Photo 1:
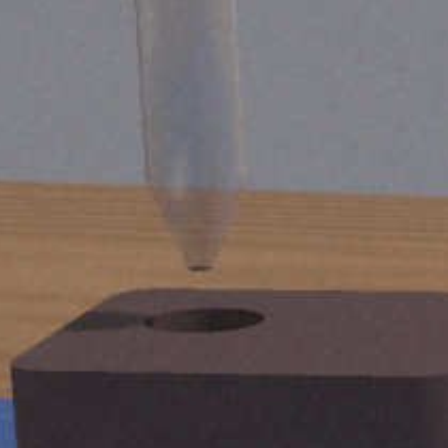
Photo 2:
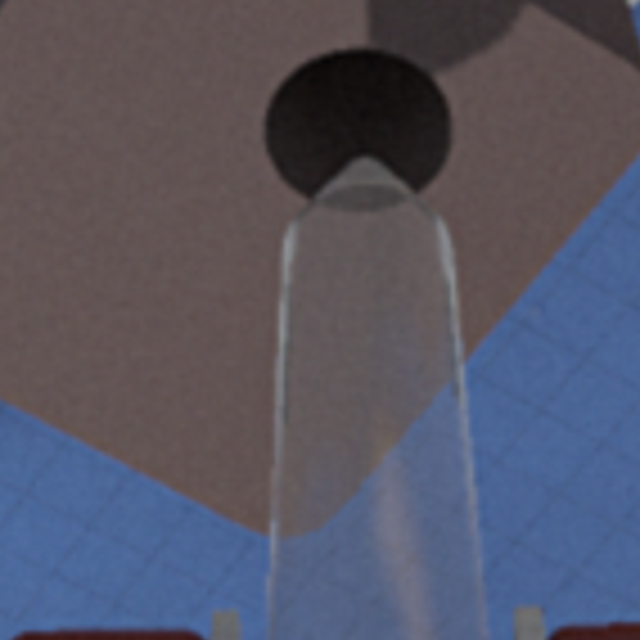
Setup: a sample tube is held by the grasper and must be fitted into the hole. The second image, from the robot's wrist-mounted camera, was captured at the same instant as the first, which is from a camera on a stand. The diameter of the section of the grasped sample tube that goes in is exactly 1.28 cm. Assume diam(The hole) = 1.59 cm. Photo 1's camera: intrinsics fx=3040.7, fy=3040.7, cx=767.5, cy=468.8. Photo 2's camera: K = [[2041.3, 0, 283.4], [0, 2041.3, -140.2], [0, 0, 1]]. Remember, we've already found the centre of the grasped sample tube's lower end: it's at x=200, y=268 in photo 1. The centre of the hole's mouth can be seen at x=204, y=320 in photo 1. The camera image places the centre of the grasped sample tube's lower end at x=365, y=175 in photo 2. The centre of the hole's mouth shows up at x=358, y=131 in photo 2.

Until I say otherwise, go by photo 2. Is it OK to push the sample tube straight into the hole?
Yes. It's lined up and straight, so slide it straight in.
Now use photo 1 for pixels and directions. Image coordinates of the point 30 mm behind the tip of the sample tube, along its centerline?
x=187, y=41
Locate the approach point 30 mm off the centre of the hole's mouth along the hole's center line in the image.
x=192, y=95
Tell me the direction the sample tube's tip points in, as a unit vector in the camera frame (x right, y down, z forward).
[0.01, 0.97, 0.26]
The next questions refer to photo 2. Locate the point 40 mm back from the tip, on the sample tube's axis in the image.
x=374, y=518
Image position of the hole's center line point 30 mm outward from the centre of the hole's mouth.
x=363, y=353
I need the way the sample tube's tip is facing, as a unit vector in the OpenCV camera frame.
[0.02, -0.39, 0.92]
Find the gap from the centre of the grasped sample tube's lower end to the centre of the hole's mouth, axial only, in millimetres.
7 mm
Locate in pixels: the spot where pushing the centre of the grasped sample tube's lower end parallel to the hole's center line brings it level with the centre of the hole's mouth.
x=364, y=130
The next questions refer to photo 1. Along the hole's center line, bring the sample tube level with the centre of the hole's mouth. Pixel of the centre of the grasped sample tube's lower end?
x=203, y=319
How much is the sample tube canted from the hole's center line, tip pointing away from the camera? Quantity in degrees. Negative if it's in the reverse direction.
0
